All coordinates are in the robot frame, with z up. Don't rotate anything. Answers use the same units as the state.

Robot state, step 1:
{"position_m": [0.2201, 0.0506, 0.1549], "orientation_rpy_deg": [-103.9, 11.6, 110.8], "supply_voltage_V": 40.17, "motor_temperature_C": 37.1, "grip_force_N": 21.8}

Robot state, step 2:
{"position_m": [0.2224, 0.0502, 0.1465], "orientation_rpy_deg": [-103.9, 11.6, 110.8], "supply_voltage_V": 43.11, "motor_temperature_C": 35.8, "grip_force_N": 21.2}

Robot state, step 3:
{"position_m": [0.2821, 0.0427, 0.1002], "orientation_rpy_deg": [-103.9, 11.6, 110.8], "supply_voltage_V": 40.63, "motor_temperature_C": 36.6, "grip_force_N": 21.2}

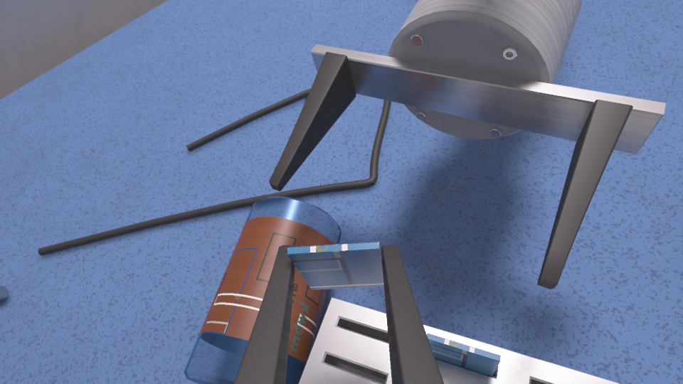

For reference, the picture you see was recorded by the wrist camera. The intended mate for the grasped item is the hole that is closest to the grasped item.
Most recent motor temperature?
36.6 C
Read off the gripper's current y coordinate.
0.0427 m
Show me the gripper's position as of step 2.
[0.2224, 0.0502, 0.1465]
